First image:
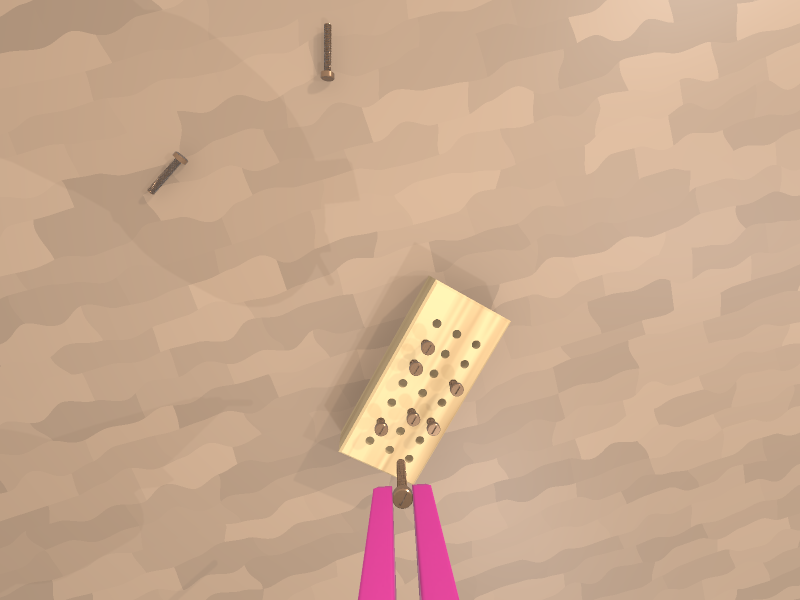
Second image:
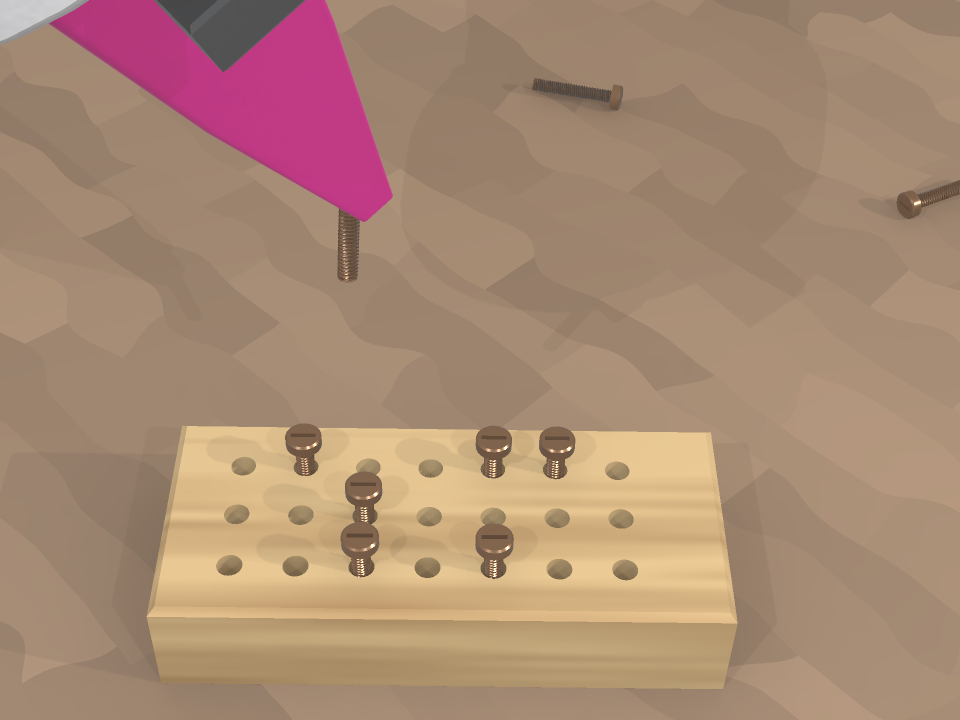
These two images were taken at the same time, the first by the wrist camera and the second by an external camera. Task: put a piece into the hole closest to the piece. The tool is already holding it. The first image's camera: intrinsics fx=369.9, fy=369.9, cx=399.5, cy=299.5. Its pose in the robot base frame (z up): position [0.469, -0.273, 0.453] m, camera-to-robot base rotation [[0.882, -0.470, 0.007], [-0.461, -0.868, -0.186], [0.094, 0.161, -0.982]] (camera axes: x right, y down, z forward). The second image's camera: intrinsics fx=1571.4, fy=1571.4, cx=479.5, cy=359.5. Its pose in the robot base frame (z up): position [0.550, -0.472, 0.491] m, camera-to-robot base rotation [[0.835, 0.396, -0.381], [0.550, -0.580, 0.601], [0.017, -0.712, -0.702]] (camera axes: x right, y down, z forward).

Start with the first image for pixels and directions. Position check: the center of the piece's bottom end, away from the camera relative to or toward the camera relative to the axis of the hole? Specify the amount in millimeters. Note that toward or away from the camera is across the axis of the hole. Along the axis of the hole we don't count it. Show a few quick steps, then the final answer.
The first image: tip at [400, 462], hole at [391, 402]
The second image: tip at [347, 277], hole at [368, 467]
Let g be the gap along the axis, d the offset away from the first image's camera, and s the offset to the right in the first image
s ≈ -0.2 mm
In the first image it looks 19.2 mm out along the axis: 0.42 g + 0.91 d = 19.2
In the second image it looks 27.0 mm out along the axis: 0.66 g - 0.4 d - 0.63 s = 27.0
Solving: g = 41.8 mm, d = 1.8 mm
Answer: 1.8 mm away
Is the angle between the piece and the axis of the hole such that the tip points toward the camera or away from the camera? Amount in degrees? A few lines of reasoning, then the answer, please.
Tip at [400, 462]
20 mm back along its center line: [402, 499]
If it were straight, that would be at [407, 506]
The difference has a component of 7.5 px toward the camera
At about 3.26 px/mm, that's 7.5 / 3.26 = 2.3 mm
Its tail end leans asin(2.3 / 20) = 7° that way, so its tip points away from the camera
Answer: 7 degrees away
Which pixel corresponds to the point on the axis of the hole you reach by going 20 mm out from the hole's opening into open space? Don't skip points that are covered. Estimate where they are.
[395, 425]
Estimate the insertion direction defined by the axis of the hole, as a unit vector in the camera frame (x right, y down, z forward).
[-0.09, -0.16, 0.98]
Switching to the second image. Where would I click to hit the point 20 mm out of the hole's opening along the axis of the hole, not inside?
[364, 380]
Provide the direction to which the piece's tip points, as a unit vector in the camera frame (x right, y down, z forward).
[-0.08, 0.78, 0.62]
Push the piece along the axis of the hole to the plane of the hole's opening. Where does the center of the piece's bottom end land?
[358, 471]
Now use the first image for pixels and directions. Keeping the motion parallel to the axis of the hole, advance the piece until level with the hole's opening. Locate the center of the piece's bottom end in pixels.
[391, 406]
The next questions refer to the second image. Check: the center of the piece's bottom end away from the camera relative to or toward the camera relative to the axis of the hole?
toward
